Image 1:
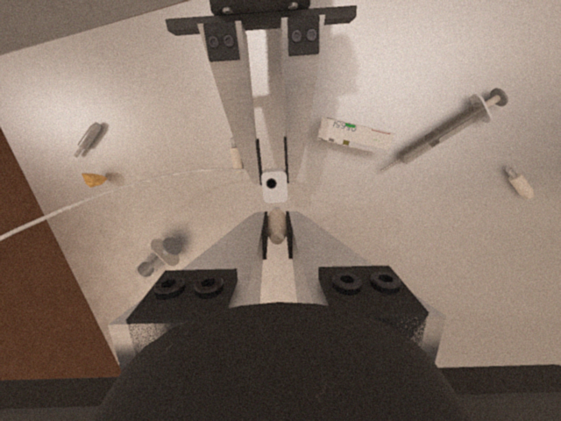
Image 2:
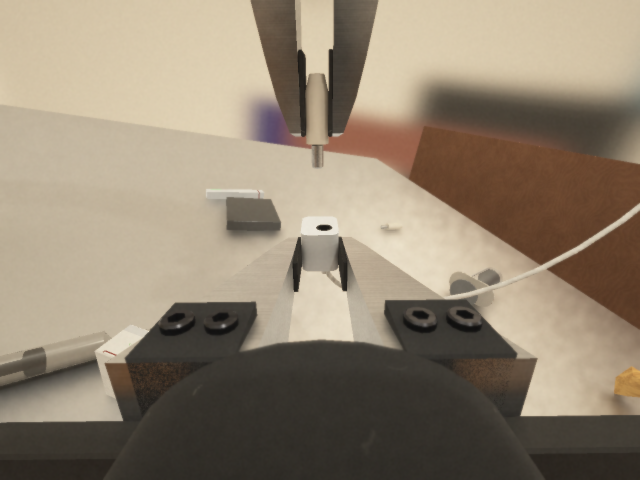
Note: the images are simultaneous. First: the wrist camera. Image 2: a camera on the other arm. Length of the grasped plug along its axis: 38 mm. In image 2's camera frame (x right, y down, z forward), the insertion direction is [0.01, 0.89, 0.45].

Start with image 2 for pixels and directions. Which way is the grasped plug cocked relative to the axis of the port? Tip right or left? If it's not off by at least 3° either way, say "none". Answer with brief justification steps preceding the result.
Tip at x=317, y=168
30 mm back along its center line: x=316, y=96
If it were straight, that would be at x=316, y=96
The difference has a component of 0.2 px right
At about 2.35 px/mm, that's 0.2 / 2.35 = 0.1 mm
Its tail end leans asin(0.1 / 30) = 0° that way
Answer: none
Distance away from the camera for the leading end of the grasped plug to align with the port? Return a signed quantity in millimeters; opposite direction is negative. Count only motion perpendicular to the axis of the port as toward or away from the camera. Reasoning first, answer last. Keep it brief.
Tip at x=317, y=168, port at x=324, y=227
Gap along the axis ≈ 25.4 mm
Pushed straight in, it lands at x=318, y=218
Its miss has a component of 9.6 px away from the camera
Scale that way ≈ 0.79 px/mm
Offset = 9.6 / 0.79 = 12.2 mm
Answer: -12.2
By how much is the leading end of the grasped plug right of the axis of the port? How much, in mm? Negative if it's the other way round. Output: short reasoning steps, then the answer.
Tip at x=317, y=168, port at x=324, y=227
Gap along the axis ≈ 25.4 mm
Pushed straight in, it lands at x=318, y=218
Its miss has a component of 5.8 px left
Scale that way ≈ 2.02 px/mm
Offset = 5.8 / 2.02 = 2.9 mm
Answer: -2.9
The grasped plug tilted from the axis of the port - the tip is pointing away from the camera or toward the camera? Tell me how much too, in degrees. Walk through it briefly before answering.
If it were straight, the grasped plug would be seen about 78° from end-on
It's seen about 80° from end-on
Its tail end leans 80 - 78 = 2° away from the camera, so its tip points toward the camera
Answer: toward, 2°
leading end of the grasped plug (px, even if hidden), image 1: x=276, y=210
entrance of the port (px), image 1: x=271, y=183
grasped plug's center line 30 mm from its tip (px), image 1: x=277, y=231
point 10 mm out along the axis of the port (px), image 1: x=271, y=186
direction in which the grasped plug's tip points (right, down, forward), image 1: [-0.02, -0.35, 0.94]
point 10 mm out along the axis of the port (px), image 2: x=324, y=207
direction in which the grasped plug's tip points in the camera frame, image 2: [0.01, 0.91, 0.41]
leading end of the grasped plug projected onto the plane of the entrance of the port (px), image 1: x=276, y=199
